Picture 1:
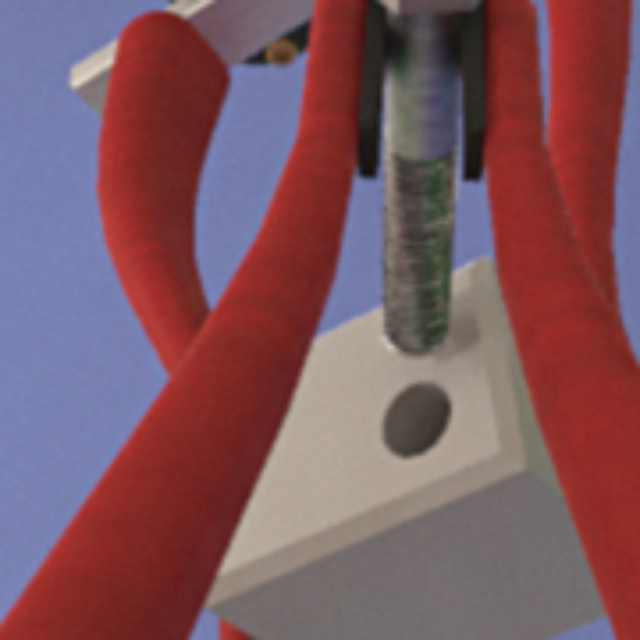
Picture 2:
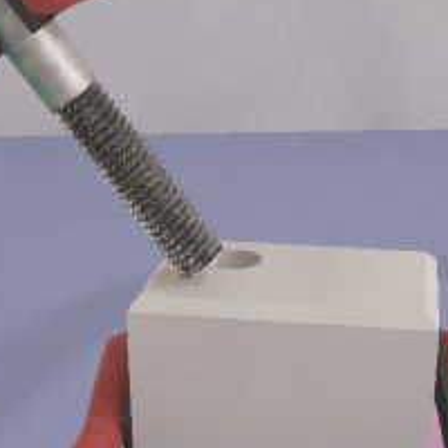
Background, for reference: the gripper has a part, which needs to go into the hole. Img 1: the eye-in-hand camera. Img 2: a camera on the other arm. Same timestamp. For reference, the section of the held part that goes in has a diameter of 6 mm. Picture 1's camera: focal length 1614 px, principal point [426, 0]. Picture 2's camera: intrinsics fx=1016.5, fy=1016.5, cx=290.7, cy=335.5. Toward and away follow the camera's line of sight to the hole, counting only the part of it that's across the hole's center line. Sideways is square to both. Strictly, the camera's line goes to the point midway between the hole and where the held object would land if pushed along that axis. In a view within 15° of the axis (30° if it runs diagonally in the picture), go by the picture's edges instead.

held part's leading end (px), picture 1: [415, 334]
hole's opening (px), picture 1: [416, 419]
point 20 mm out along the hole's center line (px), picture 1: [280, 307]
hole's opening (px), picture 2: [232, 258]
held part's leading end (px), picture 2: [203, 263]
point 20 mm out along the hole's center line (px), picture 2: [230, 80]
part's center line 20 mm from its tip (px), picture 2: [85, 110]
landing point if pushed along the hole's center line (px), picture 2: [203, 278]
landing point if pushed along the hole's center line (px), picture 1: [425, 343]
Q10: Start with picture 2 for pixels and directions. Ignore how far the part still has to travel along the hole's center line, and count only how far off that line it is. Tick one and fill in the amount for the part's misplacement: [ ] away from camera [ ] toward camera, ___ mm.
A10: Toward camera, 6.4 mm
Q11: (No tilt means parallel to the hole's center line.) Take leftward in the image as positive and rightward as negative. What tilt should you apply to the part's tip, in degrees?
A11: 35°
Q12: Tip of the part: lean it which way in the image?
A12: Left
